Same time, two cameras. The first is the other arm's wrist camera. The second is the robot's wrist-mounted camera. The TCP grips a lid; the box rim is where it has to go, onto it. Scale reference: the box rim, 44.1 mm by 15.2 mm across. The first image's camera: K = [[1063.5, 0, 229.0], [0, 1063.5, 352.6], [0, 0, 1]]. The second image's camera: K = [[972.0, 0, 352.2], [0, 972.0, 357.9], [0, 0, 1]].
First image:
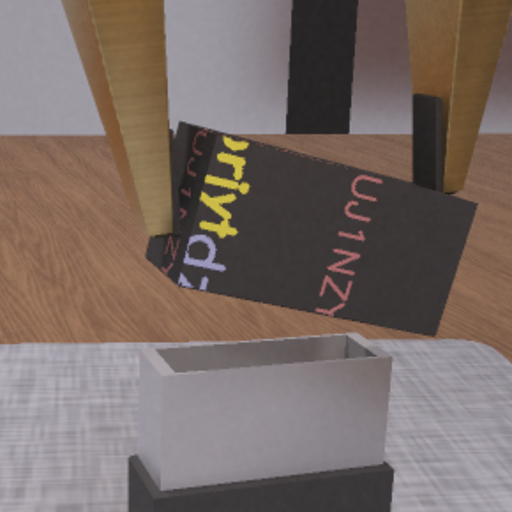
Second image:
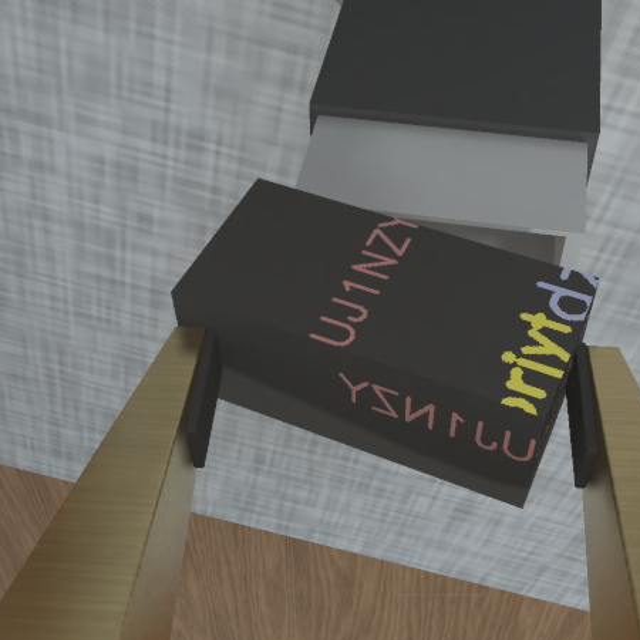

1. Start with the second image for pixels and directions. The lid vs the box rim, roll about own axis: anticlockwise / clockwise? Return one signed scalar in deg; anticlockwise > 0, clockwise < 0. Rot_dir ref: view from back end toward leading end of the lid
0
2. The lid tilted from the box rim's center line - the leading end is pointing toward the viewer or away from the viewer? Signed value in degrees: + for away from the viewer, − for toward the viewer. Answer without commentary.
-1
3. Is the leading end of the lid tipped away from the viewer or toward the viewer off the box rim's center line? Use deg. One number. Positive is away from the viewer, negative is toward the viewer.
-1
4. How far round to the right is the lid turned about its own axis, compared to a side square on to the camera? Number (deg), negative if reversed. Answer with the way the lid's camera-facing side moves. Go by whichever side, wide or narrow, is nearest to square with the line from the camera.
-17
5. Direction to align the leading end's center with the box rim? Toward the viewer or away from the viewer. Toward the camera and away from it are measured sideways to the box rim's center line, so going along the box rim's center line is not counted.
Away
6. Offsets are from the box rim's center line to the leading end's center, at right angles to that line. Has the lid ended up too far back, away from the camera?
No
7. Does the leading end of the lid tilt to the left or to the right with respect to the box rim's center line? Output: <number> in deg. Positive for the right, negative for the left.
+14
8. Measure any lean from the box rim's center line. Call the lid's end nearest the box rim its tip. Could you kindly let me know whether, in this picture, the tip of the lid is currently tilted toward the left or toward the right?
The tip is tilted toward the right.
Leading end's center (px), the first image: (290, 298)
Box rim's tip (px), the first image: (266, 352)
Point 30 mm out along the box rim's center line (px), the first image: (274, 190)
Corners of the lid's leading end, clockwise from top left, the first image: (144, 258), (382, 307), (435, 337), (177, 286)
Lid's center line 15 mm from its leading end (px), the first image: (314, 214)
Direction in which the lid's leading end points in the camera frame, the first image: [-0.26, 0.94, 0.22]
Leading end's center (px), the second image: (417, 276)
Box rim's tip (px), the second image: (432, 254)
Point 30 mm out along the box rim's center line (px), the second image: (406, 406)
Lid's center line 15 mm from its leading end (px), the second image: (376, 350)
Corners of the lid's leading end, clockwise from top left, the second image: (259, 176), (600, 276), (573, 374), (269, 275)
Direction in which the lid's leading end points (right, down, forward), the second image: [0.40, -0.71, 0.58]
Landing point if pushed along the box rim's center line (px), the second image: (428, 218)
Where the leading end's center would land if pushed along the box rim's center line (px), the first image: (286, 364)
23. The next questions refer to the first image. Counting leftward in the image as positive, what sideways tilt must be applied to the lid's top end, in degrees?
13°
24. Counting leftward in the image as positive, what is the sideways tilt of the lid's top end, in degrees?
-13°
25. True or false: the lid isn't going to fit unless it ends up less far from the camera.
False
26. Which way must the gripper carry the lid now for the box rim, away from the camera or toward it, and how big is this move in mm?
Away from the camera, 6 mm.
